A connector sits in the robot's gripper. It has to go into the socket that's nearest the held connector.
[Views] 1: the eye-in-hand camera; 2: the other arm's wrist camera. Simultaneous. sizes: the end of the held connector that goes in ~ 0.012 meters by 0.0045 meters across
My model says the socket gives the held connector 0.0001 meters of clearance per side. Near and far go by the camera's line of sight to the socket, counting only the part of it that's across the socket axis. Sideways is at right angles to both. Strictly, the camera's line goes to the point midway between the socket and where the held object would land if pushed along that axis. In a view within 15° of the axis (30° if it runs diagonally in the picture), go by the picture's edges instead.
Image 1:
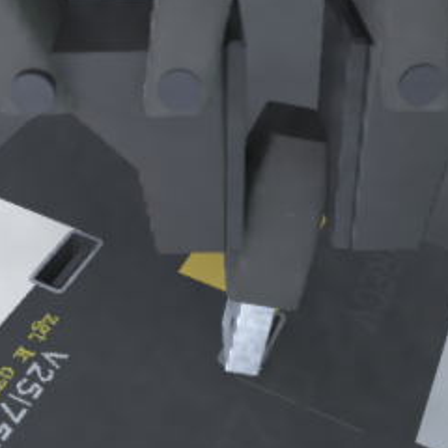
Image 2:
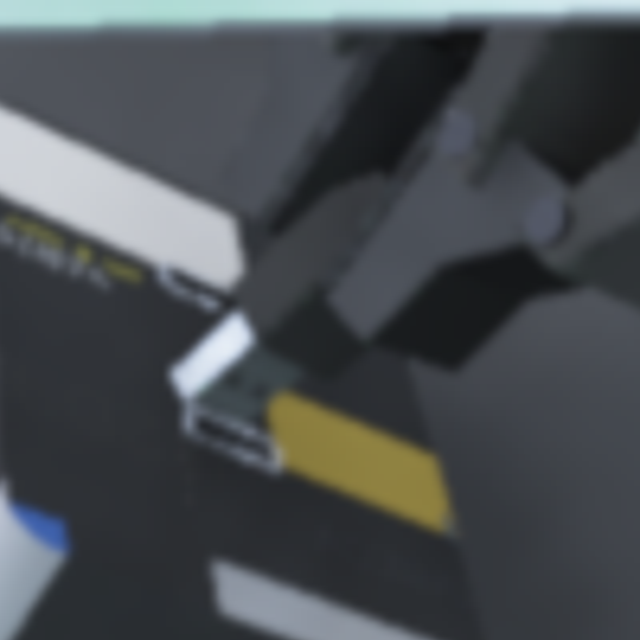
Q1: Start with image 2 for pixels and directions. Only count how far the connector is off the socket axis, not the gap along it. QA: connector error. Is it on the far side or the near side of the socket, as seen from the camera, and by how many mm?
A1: Near side, 2.0 mm
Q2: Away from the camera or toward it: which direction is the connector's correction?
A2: Away from the camera.
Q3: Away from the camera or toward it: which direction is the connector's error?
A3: Toward the camera.
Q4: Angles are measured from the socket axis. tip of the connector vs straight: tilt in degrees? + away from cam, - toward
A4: -8°
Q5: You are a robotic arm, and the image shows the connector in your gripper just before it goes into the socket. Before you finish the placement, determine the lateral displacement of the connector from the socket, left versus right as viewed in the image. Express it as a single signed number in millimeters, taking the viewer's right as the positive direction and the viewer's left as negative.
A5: -5.0 mm
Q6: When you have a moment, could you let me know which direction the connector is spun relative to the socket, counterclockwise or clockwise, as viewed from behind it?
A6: Counterclockwise
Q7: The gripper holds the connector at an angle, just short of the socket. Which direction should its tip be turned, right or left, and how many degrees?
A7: Right, 13 degrees
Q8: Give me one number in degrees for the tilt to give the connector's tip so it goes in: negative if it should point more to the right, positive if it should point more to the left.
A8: -13°
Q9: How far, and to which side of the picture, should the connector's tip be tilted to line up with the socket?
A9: 13° to the right
